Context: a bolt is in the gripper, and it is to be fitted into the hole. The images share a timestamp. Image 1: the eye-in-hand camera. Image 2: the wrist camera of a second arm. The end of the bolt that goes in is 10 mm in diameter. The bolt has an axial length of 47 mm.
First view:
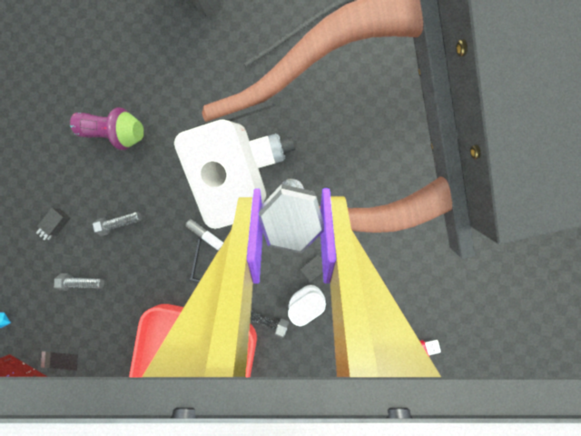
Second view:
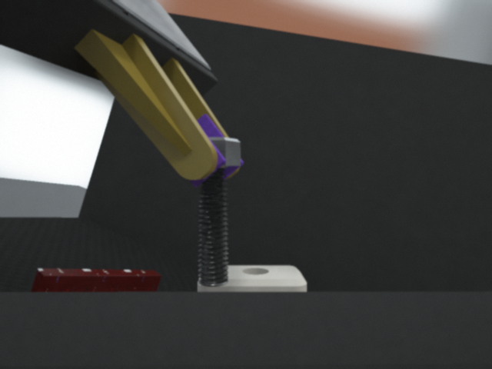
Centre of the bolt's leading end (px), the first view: (291, 190)
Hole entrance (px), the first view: (213, 174)
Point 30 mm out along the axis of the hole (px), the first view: (189, 185)
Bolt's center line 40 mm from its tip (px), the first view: (291, 216)
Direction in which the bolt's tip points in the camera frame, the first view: [0.00, -0.28, 0.96]
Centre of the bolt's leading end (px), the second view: (213, 282)
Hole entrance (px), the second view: (255, 271)
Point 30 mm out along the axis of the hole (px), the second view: (255, 196)
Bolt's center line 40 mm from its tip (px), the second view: (212, 160)
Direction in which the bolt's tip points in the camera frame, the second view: [0.00, 1.00, 0.03]
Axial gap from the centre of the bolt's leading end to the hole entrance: 3.4 mm
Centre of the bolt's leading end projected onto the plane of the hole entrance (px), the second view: (213, 293)
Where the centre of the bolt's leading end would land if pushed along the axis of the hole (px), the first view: (291, 189)
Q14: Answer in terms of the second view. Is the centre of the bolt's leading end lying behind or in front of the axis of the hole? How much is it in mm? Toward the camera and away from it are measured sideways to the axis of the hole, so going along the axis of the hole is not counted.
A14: In front, 28.3 mm
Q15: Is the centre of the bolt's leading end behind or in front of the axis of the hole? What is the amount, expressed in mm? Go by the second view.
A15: In front, 28.3 mm
